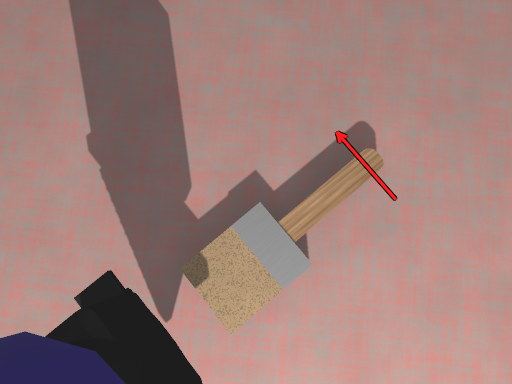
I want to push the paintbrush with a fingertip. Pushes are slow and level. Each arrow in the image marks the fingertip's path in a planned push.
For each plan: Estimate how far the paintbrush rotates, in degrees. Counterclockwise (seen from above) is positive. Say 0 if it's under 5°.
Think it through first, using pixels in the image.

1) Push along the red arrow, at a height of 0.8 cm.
Center of mass: [275, 240]
Path: [395, 198] to [337, 133]
Looking along the push, its line passes 8.5 cm right of the center of mass.
Pushing on the right turns it counterclockwise.
Answer: 24
